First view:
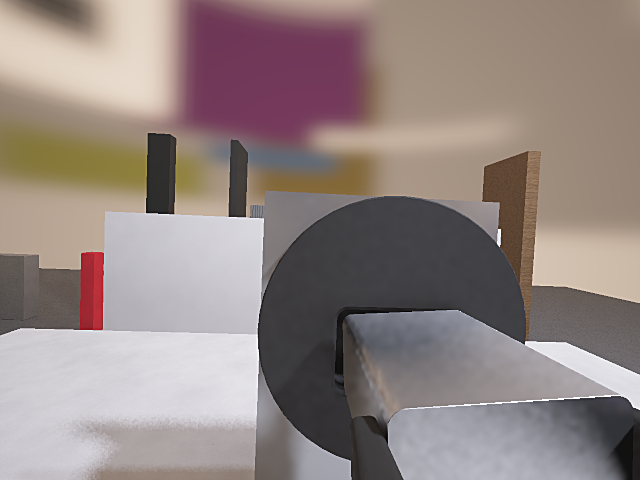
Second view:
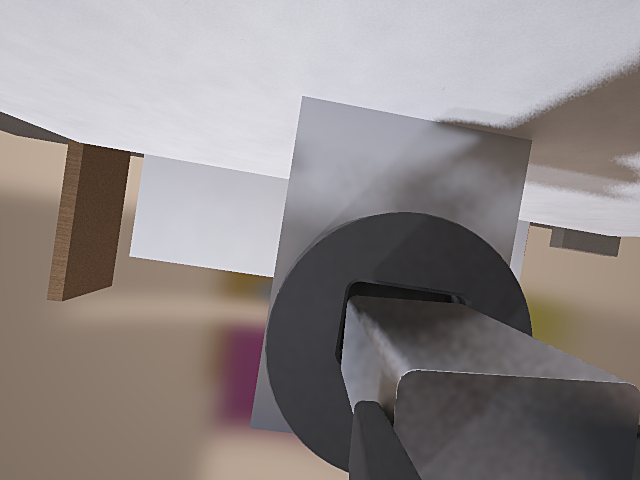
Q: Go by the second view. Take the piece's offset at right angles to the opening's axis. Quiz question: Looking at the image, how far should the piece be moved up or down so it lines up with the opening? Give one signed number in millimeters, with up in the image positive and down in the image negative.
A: +2.5 mm
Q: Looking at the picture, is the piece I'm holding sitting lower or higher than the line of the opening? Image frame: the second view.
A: lower
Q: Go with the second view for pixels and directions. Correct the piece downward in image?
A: No
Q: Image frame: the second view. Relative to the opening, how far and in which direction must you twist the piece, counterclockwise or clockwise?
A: Twist it 3.8° clockwise.
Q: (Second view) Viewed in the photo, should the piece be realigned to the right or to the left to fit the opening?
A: Right
